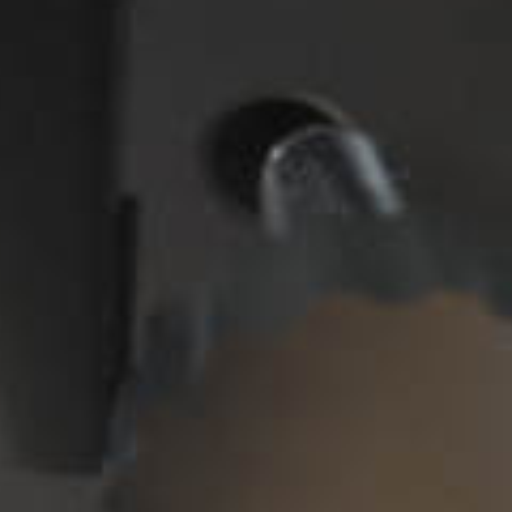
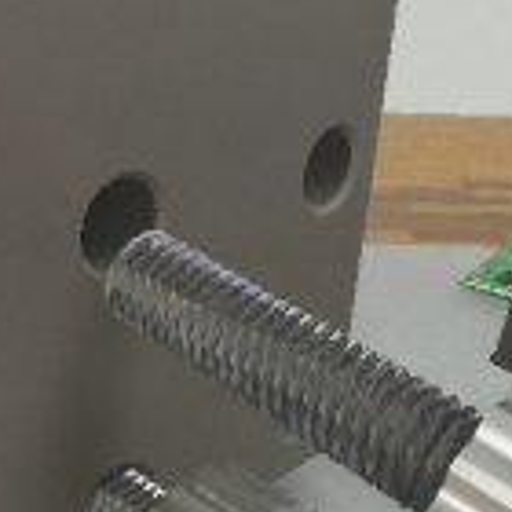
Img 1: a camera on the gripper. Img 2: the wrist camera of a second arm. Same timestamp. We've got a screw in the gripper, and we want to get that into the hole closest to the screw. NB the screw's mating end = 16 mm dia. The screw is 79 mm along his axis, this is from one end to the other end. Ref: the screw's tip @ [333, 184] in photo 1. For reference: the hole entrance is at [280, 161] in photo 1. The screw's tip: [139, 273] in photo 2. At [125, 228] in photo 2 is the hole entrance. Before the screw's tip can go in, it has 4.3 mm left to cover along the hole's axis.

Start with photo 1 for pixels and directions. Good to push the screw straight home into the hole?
No. Swing the screw's rear end 6° to the left, pivoting on its tip. Move the screw 6.3 mm to the left. Then slide it straight in.
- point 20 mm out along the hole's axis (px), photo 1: [264, 210]
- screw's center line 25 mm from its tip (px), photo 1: [349, 257]
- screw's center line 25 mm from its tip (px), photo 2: [254, 343]
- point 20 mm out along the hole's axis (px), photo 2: [215, 266]
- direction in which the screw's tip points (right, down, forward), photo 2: [-0.70, -0.43, 0.58]
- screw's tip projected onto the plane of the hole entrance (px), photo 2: [121, 264]
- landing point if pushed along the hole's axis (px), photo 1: [335, 174]
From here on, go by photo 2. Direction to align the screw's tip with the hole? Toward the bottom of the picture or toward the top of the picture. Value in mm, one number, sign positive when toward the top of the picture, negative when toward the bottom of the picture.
+5.7
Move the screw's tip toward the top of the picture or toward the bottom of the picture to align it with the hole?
up
